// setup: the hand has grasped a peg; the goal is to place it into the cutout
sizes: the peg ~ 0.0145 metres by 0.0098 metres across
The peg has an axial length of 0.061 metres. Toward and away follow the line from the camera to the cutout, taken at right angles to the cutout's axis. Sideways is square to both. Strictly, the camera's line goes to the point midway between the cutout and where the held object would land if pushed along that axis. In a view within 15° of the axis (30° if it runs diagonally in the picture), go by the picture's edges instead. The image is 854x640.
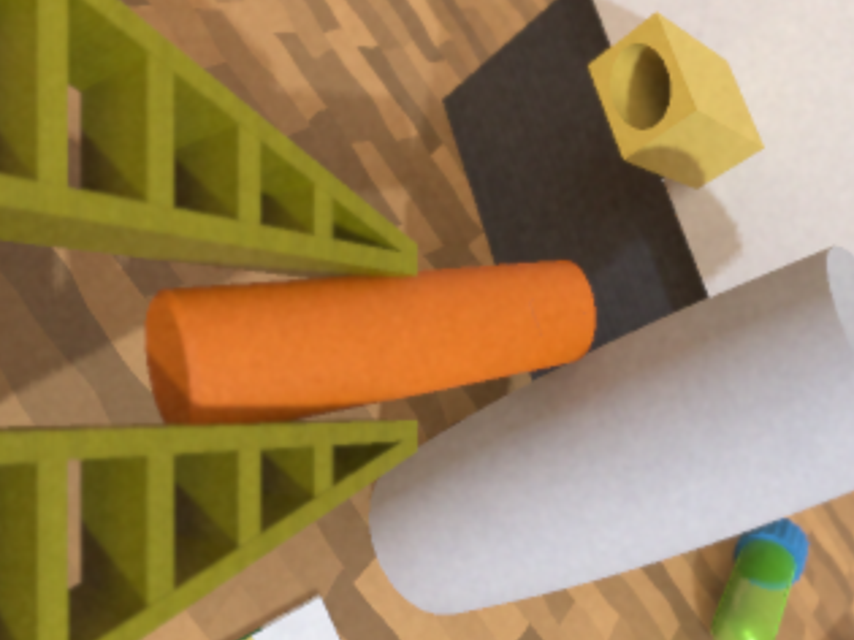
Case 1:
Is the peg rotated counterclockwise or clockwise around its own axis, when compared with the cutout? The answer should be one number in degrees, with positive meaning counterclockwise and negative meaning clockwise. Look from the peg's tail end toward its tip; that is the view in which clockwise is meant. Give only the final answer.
-22

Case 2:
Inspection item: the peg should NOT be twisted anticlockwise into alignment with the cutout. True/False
False

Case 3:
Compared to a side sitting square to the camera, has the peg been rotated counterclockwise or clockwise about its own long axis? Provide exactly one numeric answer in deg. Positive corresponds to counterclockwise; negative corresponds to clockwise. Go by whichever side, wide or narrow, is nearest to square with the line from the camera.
-2

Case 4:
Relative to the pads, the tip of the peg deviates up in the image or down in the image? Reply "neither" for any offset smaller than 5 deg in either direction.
Up

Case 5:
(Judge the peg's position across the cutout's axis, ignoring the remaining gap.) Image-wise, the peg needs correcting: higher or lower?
Higher
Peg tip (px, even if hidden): (569, 311)
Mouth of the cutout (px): (639, 86)
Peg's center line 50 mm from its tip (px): (266, 354)
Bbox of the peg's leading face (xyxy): [546, 265, 593, 356]
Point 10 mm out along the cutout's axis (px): (605, 67)
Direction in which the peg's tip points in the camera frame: [0.70, -0.16, 0.69]
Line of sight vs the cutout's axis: 36 deg

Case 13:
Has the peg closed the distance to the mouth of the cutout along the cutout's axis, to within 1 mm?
No
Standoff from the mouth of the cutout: 18.1 mm
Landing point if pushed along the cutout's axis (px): (634, 320)
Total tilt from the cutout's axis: 10 deg
